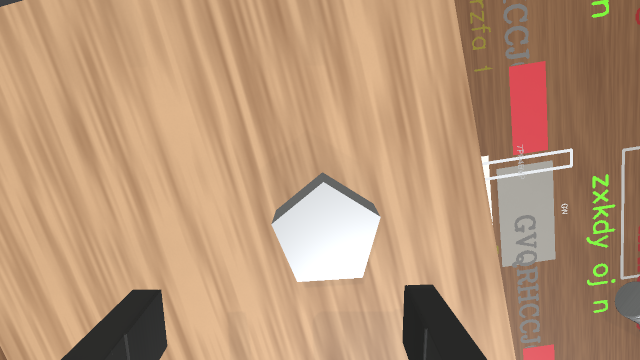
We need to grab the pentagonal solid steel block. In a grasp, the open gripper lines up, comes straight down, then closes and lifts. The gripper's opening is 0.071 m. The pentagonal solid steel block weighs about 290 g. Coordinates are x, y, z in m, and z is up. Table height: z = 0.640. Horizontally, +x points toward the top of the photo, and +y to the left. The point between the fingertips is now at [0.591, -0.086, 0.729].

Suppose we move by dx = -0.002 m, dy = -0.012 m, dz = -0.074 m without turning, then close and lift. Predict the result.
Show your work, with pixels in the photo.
Open fingertips: [248, 236] and [394, 234]
Their height above the table: 0.015 m
Way in: clear.
The fingers overlap it by 0.007 m from their tips.
Width at the pads: 0.049 m
Once gripped, the pads press on it about 5° from head-on.
Weight: about 290 g
Center of mass: [326, 229], 0.001 m horizontally from the middle of where it's gripped
The pads can hold that.
Answer: It's held firmly, and lifts cleanly.
